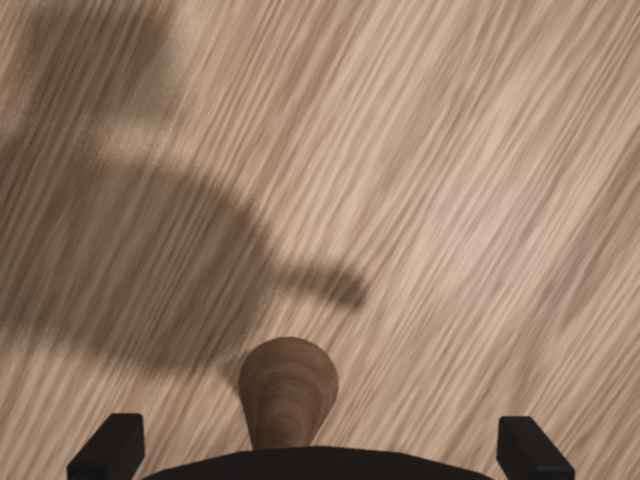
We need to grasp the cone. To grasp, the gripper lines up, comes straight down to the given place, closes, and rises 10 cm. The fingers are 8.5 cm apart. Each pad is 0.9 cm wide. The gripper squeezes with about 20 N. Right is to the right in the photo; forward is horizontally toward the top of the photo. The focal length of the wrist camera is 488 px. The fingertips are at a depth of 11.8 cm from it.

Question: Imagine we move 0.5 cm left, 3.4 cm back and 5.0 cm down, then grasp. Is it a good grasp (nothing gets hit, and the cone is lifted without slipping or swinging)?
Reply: Yes
